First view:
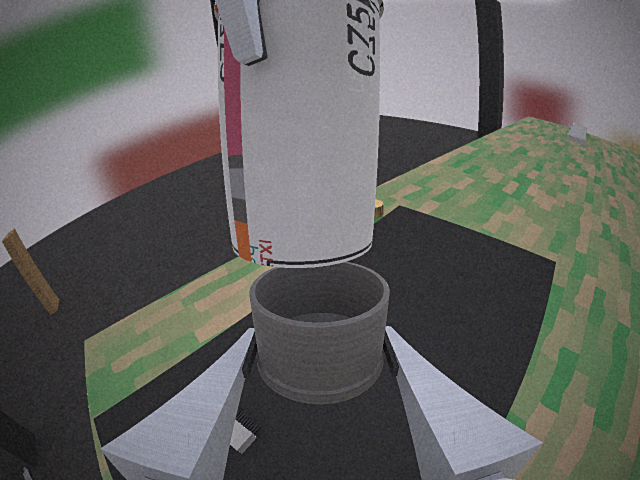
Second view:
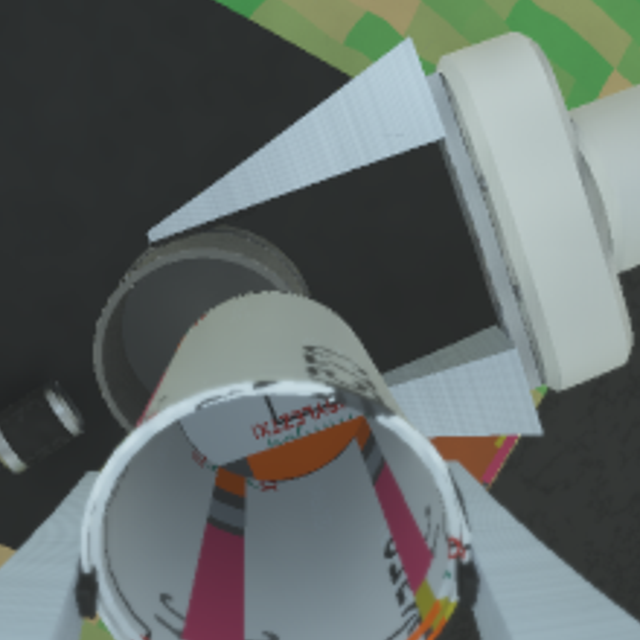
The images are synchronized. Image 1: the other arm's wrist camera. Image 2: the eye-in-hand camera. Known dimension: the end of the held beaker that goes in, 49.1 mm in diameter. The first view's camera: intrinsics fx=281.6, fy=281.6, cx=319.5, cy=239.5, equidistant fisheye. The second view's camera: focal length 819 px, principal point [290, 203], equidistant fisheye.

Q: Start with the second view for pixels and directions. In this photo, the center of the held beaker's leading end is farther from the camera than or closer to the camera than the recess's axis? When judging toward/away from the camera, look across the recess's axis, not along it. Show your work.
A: The second view: tip at [270, 390], recess at [204, 360]
The first view: tip at [302, 239], recess at [319, 285]
Let g be the gap along the axis, d the offset away from the second view's camera, and s the offset to the right in the second view
s ≈ 17.6 mm
In the second view it looks 3.0 mm out along the axis: 0.29 g + 0.95 d - 0.13 s = 3.0
In the first view it looks 16.2 mm out along the axis: 0.89 g + 0.21 d - 0.41 s = 16.2
Solving: g = 26.9 mm, d = -2.7 mm
=> Closer
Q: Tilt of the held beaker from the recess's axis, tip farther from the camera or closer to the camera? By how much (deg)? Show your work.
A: If it were straight, the held beaker would be seen about 18° from end-on
It's seen about 18° from end-on
Its tail end leans 18 - 18 = 0°
=> 0°
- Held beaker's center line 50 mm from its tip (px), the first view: [299, 94]
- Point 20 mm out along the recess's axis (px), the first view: [318, 242]
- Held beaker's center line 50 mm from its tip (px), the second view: [273, 474]
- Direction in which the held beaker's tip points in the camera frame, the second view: [-0.03, -0.09, 1.00]
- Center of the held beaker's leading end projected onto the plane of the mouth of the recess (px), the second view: [269, 359]
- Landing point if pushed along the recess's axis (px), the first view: [304, 305]
